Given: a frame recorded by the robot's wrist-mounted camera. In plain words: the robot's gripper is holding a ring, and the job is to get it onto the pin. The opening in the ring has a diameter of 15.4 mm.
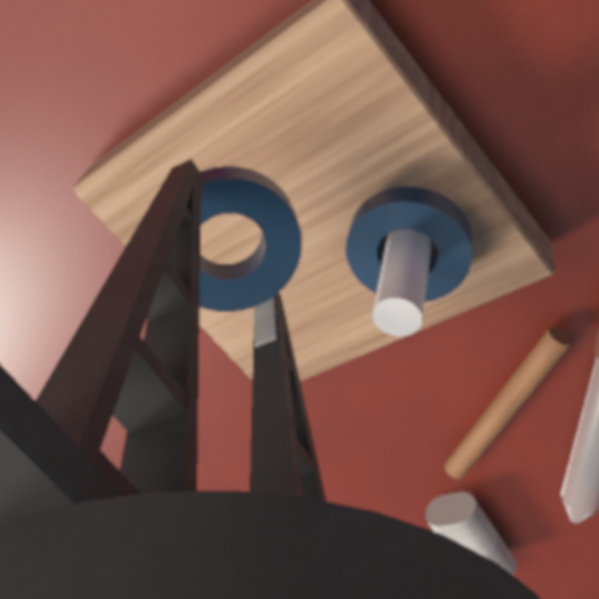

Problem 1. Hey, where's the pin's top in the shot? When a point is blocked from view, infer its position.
(397,317)
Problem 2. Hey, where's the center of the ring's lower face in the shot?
(226,232)
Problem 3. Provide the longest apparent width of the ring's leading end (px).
142 px
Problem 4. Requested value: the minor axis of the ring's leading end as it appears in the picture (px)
128 px
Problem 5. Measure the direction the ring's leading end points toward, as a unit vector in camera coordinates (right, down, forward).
[-0.04, -0.39, 0.92]
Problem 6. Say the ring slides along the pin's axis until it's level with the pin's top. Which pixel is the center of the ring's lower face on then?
(233,218)
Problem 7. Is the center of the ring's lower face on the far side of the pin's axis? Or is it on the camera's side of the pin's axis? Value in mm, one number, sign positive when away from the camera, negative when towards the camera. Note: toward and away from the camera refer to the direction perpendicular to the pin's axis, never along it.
-13.3
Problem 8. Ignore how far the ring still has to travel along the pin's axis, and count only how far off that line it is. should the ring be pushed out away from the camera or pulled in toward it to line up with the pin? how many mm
pushed out away from the camera, 13.3 mm
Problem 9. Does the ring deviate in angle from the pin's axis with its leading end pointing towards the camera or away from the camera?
Away
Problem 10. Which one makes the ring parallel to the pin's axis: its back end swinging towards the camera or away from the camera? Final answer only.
Away
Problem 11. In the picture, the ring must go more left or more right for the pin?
More right
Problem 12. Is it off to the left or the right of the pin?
left
